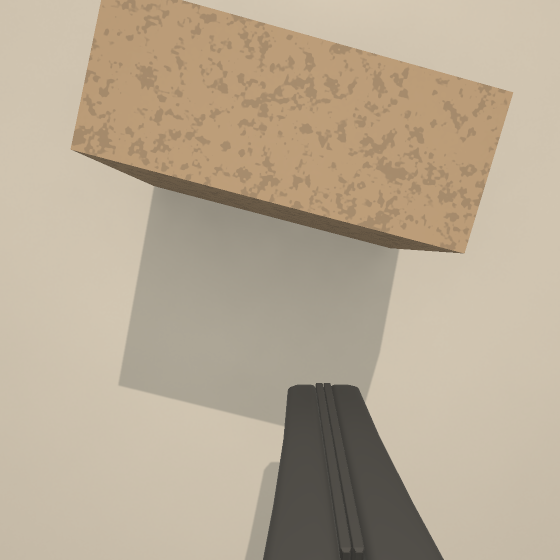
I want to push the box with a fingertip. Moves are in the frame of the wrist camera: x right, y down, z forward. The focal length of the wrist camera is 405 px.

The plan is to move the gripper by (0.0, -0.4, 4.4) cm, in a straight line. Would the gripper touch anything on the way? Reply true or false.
true

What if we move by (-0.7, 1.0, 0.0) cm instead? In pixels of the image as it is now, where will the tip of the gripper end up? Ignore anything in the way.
(292, 440)

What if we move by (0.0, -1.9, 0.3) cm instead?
(320, 308)

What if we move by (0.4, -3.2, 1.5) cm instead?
(331, 255)
